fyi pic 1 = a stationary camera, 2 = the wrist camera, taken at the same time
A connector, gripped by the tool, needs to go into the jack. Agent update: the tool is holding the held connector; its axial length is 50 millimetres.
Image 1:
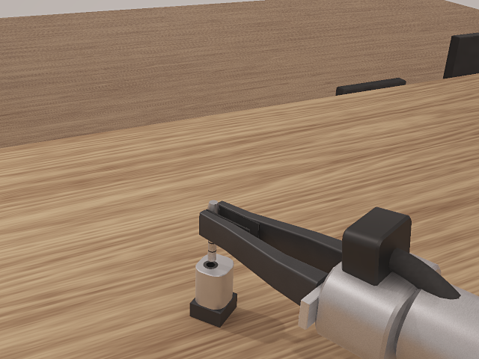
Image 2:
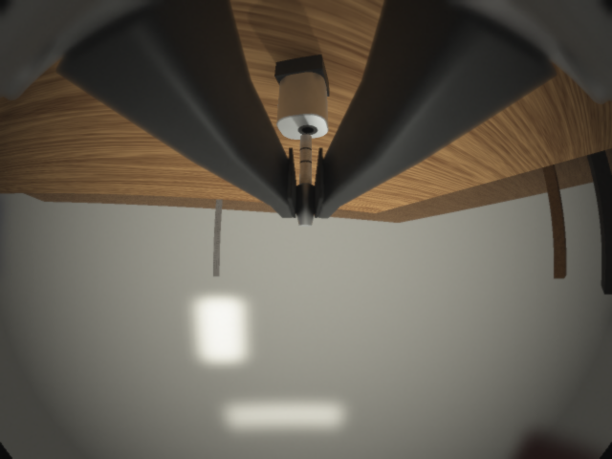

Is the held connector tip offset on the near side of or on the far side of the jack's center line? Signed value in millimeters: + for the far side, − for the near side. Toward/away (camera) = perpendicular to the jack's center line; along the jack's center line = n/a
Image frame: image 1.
0.6

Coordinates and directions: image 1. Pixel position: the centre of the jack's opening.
(210, 264)

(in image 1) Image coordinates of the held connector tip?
(211, 260)

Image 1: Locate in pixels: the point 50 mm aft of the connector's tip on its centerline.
(213, 202)

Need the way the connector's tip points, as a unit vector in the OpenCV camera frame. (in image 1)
[-0.04, 0.89, 0.46]

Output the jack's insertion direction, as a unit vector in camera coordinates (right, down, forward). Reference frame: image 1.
[-0.04, 0.89, 0.46]

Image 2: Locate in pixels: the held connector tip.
(305, 135)

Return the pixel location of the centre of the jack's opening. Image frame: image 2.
(307, 130)

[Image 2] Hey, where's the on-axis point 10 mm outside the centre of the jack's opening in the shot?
(307, 145)

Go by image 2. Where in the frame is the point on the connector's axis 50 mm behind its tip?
(305, 225)

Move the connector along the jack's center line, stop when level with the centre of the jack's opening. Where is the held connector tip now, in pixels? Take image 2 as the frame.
(305, 129)

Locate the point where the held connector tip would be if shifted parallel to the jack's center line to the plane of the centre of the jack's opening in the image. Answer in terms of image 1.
(211, 264)
